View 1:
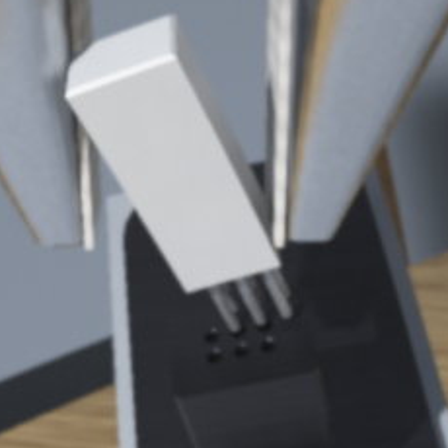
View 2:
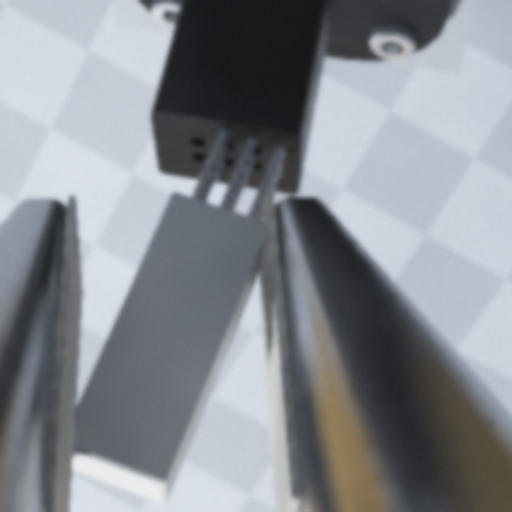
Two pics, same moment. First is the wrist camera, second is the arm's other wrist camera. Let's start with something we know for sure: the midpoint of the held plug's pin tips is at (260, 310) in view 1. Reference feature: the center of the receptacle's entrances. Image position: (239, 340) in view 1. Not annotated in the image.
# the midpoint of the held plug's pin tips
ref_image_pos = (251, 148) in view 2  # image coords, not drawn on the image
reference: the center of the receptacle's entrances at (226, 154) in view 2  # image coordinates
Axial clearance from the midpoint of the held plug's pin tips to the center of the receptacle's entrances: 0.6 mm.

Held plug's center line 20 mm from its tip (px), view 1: (179, 160)
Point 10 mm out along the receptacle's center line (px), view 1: (217, 267)
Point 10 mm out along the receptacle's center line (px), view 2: (204, 252)
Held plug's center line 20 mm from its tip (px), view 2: (168, 347)
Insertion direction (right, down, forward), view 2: [0.21, -0.83, 0.52]
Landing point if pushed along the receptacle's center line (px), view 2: (252, 142)
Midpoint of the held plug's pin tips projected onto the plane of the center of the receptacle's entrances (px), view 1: (261, 314)
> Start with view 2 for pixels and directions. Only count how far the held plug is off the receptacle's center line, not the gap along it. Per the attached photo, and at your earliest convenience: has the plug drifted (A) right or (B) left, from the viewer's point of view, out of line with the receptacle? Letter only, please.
A
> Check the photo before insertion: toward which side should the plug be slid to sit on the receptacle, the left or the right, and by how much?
The left, 2.0 mm
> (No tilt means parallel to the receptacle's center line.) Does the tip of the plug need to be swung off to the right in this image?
No.
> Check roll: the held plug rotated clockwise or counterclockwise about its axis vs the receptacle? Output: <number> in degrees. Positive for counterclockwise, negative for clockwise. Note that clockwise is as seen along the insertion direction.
-3
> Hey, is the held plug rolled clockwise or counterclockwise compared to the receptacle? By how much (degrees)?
3° clockwise
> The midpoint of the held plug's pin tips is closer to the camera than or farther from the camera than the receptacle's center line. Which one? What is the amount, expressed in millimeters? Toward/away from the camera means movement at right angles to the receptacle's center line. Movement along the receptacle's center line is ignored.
3.0 mm closer
